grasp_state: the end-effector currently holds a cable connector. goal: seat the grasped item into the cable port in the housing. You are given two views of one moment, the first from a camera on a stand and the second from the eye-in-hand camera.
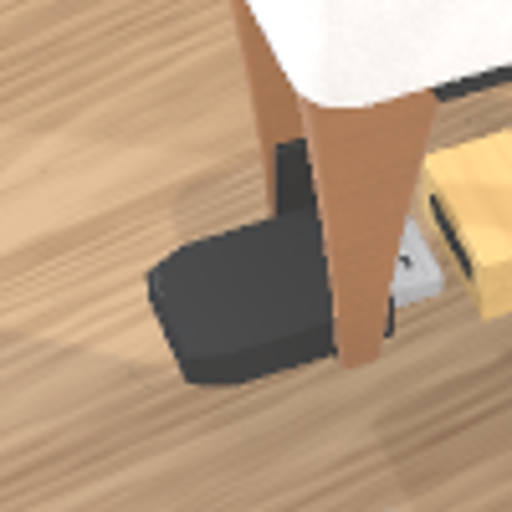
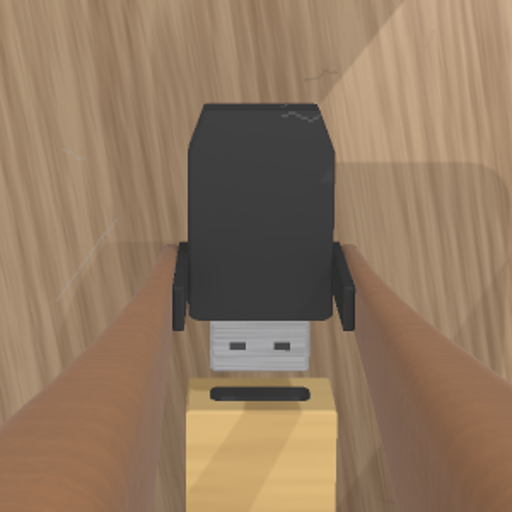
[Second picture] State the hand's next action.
It's lined up and straight, so guide it straight in.

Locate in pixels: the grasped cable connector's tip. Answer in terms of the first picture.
(423, 247)

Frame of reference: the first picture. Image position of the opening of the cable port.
(451, 238)

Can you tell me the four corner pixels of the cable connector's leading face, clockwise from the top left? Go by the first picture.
(403, 200), (444, 274), (444, 295), (403, 221)

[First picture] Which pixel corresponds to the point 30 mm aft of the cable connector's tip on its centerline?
(227, 308)

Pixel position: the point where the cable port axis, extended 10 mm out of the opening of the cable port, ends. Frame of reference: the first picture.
(387, 258)

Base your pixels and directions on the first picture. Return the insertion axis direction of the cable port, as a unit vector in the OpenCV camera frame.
[0.94, -0.22, 0.26]

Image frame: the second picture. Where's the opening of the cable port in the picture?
(260, 393)

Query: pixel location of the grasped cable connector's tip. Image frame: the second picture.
(259, 365)

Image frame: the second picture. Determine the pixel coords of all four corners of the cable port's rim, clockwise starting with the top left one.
(210, 386), (309, 386), (311, 401), (209, 401)

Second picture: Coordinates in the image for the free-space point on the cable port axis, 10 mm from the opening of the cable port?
(260, 330)

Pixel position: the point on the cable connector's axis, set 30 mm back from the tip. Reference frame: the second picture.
(260, 169)

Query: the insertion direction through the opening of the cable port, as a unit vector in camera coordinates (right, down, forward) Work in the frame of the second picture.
[0.00, 0.99, 0.17]

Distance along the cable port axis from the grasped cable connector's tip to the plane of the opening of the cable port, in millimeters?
4.5 mm

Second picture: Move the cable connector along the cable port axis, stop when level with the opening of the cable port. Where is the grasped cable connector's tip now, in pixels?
(259, 393)

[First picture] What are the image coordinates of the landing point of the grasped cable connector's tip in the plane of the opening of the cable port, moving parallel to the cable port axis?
(452, 238)

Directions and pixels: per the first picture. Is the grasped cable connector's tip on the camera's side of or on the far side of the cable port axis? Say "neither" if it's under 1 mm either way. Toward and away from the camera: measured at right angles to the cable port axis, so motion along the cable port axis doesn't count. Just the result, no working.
neither
